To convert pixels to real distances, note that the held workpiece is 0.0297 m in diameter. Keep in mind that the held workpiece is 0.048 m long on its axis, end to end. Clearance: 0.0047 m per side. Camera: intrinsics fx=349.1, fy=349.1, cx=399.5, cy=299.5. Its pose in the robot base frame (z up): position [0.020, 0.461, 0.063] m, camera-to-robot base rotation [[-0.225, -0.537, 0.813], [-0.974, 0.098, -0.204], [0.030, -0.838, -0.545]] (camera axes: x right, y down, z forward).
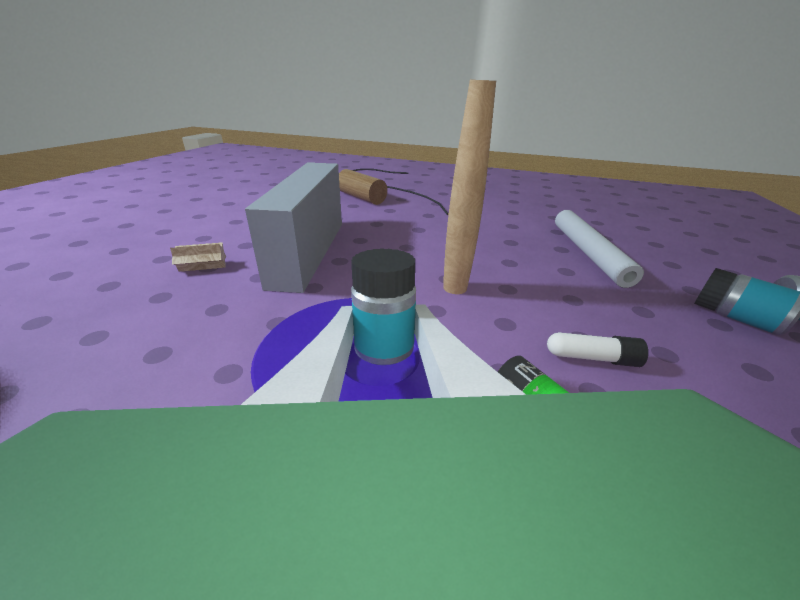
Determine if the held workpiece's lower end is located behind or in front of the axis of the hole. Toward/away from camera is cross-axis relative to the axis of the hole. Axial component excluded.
In front

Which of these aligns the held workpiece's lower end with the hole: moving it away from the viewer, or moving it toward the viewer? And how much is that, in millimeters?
6.3 mm away
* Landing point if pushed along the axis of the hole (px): x=384, y=364
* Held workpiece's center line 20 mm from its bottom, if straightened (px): x=384, y=316
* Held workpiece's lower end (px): x=384, y=349
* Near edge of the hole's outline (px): x=379, y=383

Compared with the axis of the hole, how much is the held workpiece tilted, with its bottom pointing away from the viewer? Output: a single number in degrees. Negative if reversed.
-5

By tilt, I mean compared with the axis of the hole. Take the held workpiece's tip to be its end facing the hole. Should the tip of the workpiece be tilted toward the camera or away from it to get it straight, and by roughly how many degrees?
Away from the camera, 5°

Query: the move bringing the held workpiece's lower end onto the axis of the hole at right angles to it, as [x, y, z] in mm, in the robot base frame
[6.7, 1.3, 0.0]
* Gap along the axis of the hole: 10.3 mm
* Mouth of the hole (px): x=379, y=355

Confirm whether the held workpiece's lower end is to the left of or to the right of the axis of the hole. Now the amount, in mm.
2.5 mm right

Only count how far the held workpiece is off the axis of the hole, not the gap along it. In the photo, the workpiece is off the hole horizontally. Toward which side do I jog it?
The left side
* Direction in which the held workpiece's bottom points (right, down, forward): [-0.01, 0.88, 0.47]
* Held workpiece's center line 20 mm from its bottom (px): x=384, y=314

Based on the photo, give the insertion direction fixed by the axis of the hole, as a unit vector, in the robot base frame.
[0.00, 0.00, -1.00]

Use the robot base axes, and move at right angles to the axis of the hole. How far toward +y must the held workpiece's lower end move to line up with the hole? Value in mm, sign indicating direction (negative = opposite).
+1.3
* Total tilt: 5°
